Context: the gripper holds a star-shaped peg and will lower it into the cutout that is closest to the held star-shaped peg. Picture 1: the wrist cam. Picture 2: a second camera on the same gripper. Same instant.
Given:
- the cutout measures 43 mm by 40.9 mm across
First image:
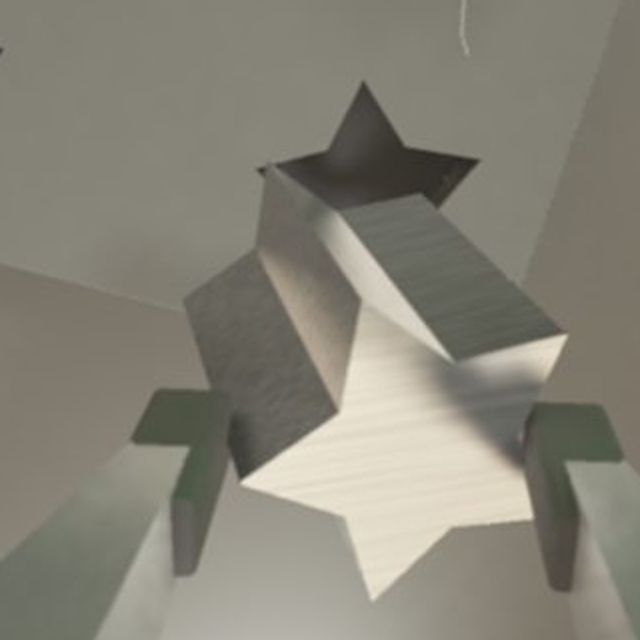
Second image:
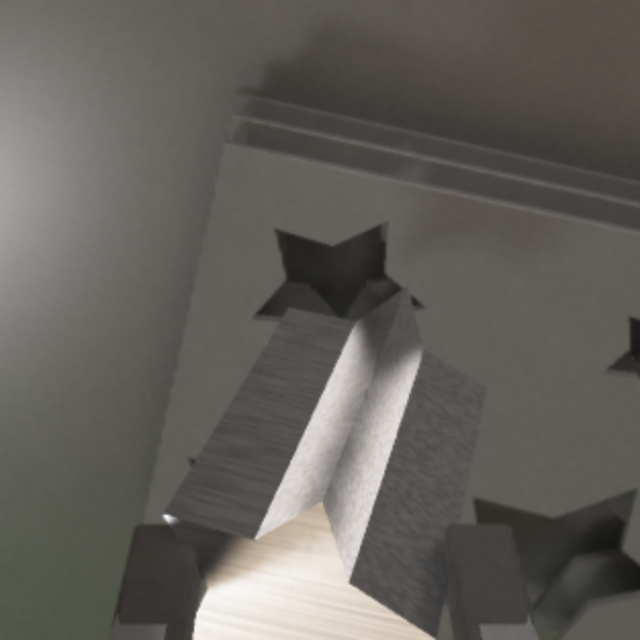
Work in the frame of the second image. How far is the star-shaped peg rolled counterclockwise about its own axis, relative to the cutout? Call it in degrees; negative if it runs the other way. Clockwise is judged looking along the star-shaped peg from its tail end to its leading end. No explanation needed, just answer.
17

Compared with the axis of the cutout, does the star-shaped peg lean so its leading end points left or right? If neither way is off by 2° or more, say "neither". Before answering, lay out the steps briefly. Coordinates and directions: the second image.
Leading end at (376, 372)
50 mm back along its center line: (298, 572)
If it were straight, that would be at (395, 598)
The difference has a component of 95.6 px left
At about 6.68 px/mm, that's 95.6 / 6.68 = 14.3 mm
Its tail end leans asin(14.3 / 50) = 17° that way, so its leading end points right
Answer: Right

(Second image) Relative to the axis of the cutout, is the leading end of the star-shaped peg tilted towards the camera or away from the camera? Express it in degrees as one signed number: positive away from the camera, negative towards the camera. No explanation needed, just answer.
4

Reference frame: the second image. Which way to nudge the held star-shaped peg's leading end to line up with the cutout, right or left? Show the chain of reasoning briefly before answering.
Leading end at (376, 372), cutout at (336, 289)
Gap along the axis ≈ 35.2 mm
Pushed straight in, it lands at (367, 273)
Its miss has a component of 32.3 px right
Scale that way ≈ 4.19 px/mm
Offset = 32.3 / 4.19 = 7.7 mm
Answer: Left

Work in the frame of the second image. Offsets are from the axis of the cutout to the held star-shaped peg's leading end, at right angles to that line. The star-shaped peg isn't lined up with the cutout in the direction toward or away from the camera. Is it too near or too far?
Too near

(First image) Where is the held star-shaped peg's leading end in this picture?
(317, 281)

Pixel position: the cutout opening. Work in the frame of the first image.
(368, 200)

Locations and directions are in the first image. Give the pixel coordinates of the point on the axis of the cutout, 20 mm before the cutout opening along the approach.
(366, 229)

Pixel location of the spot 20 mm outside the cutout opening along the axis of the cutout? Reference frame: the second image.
(337, 343)

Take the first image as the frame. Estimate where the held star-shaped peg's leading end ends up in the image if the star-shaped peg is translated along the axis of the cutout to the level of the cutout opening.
(329, 224)
